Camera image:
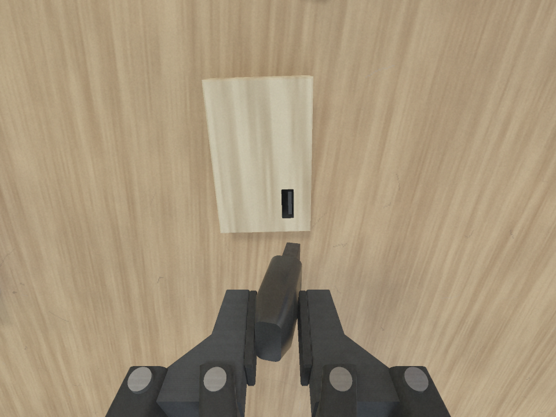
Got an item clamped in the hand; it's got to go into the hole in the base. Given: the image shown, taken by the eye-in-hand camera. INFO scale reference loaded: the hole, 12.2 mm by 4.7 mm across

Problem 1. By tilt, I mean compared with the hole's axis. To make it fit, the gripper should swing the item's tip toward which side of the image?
Left

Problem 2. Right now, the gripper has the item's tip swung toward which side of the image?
Right

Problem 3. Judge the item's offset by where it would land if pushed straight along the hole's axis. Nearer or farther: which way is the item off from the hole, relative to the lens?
Farther

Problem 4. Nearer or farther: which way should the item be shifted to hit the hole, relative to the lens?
Nearer

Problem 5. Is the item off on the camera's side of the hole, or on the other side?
the other side
